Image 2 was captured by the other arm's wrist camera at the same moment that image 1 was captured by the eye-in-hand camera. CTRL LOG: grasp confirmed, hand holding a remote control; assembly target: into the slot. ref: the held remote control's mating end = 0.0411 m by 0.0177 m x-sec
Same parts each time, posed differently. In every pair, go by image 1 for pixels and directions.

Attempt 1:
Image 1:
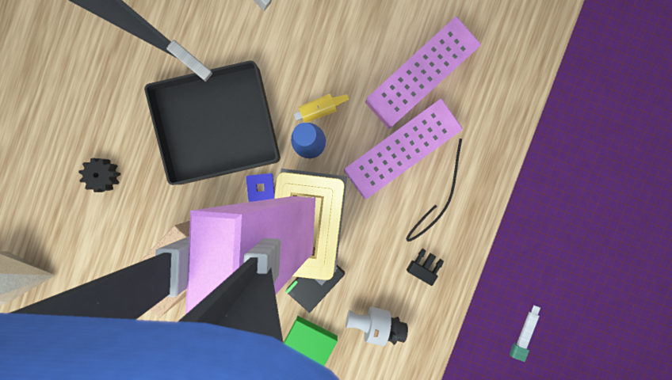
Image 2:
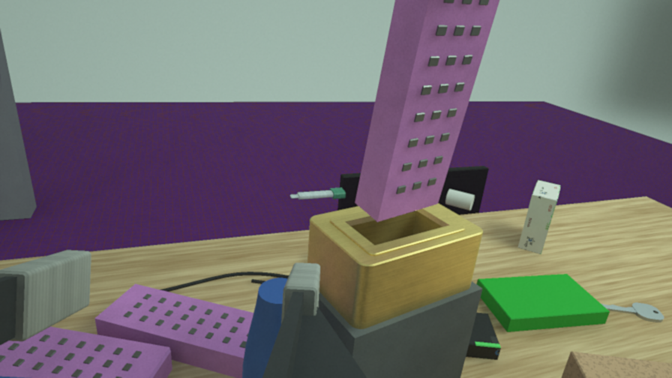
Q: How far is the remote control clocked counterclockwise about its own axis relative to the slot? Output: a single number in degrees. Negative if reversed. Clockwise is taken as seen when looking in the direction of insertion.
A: 4
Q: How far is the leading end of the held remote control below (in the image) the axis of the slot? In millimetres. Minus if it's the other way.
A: -3
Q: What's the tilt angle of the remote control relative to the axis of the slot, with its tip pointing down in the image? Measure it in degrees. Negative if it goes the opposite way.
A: 1
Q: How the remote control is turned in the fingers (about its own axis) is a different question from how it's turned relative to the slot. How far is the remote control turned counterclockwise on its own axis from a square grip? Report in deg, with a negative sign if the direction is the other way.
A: 0
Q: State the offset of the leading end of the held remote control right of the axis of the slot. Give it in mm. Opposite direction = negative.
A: 0
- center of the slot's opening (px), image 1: (303, 225)
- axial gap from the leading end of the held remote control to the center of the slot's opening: 11 mm

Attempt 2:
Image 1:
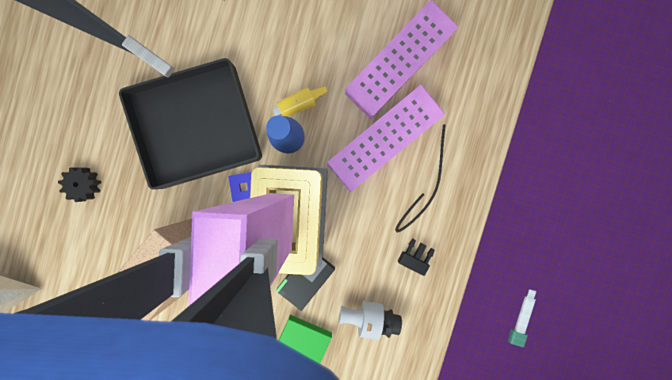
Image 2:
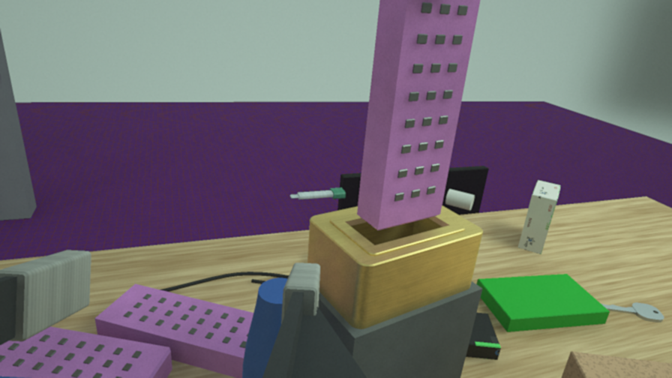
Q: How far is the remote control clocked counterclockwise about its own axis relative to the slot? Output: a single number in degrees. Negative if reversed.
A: 0
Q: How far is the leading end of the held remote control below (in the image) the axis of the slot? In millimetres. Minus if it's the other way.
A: 0
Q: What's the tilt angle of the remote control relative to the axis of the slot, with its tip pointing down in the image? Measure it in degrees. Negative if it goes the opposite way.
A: 0
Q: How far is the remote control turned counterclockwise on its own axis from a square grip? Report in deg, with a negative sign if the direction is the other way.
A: 0
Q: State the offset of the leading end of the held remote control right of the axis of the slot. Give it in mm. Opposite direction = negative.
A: 0
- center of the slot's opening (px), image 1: (282, 220)
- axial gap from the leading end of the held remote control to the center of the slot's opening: 4 mm

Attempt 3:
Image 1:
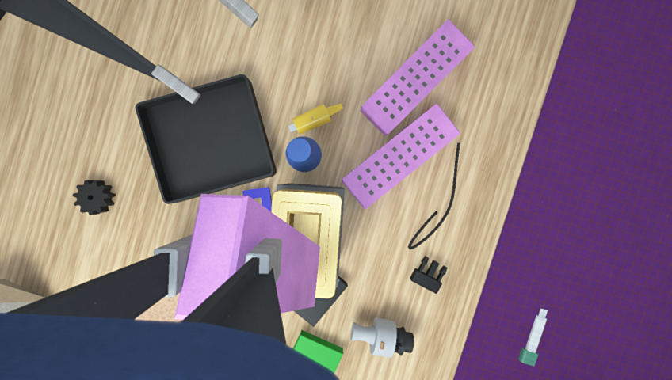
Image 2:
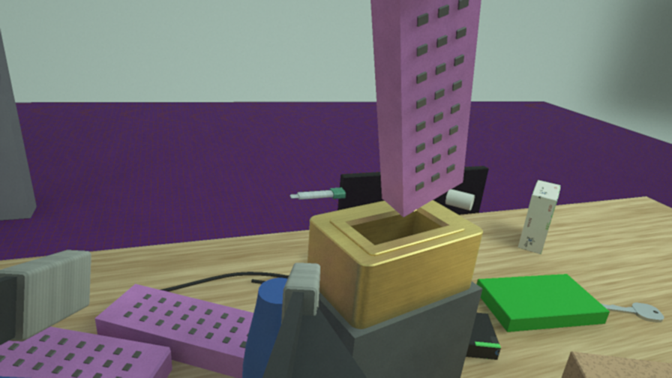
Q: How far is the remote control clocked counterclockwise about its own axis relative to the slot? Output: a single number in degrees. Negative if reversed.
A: 1
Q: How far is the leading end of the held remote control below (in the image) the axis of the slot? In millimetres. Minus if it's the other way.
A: 20
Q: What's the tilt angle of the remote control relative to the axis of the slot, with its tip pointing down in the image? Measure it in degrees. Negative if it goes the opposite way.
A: 20
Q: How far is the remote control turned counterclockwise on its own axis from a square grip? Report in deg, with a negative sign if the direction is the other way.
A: -2
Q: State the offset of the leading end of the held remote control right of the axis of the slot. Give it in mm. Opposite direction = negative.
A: 4
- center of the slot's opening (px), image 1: (302, 244)
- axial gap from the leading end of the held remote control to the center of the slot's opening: 12 mm
